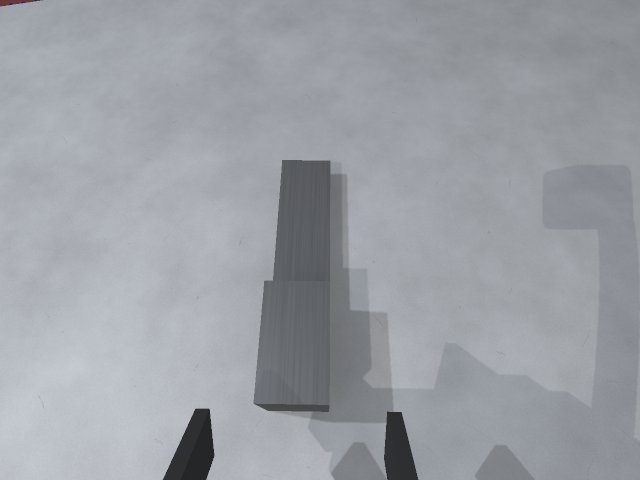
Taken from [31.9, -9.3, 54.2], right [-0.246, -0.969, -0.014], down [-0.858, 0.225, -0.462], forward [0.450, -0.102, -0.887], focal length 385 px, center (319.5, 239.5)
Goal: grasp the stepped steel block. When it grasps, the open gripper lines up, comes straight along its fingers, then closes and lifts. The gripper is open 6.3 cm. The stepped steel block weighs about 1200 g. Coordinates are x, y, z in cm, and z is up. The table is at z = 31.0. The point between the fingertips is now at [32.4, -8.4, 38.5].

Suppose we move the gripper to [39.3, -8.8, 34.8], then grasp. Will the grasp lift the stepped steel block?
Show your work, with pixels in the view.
Open fingertips: [224, 291] and [342, 292]
Their height above the table: 3.8 cm
Way in: clear.
The fingers overlap it by 2.3 cm from their tips.
Width at the pads: 3.4 cm
Once gripped, the pads press on it head-on.
Weight: about 1200 g
Center of mass: [300, 295]
The pads can hold that.
Answer: Yes

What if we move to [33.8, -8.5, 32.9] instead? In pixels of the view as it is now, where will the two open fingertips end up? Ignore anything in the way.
[240, 403] and [363, 405]

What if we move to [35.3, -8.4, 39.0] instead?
[199, 349] and [362, 351]

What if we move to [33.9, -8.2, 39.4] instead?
[196, 386] and [371, 389]
